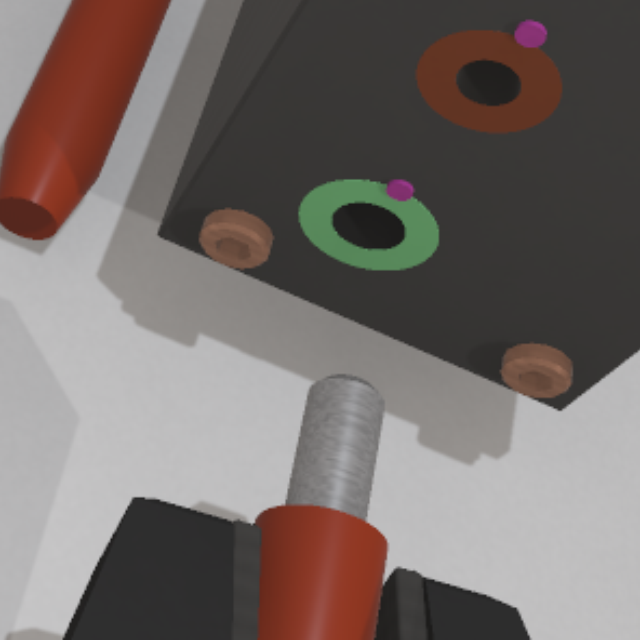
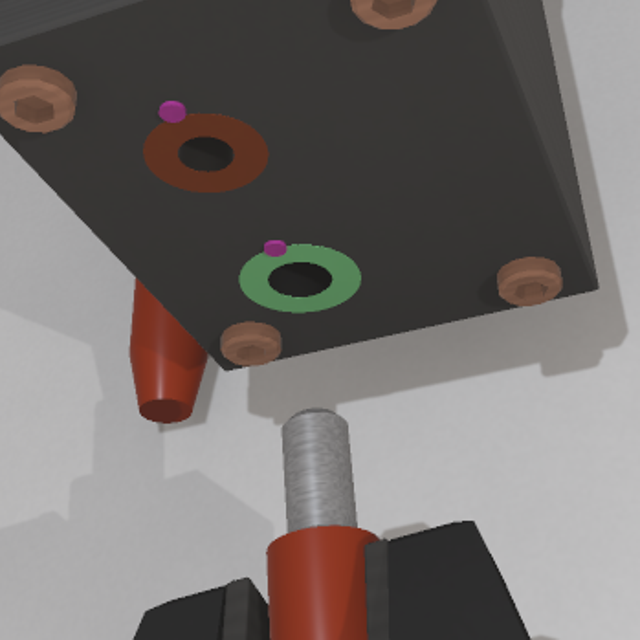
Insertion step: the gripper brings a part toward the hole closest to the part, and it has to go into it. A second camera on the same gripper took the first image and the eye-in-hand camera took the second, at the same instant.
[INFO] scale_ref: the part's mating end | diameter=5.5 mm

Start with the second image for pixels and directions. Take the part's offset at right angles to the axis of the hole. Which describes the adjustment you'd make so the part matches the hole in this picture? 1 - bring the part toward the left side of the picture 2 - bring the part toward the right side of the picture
1

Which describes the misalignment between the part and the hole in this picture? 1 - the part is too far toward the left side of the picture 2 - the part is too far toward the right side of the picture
2

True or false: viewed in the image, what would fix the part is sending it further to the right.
False

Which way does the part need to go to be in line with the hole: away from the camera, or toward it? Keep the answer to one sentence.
It needs to go away from the camera.

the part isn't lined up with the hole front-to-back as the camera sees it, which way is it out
forward, toward the camera

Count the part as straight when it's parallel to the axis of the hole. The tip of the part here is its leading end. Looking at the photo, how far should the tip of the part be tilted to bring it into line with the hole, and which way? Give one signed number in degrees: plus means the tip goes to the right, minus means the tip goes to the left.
3°

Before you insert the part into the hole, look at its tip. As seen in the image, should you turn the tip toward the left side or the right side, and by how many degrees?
The right side, 3 degrees
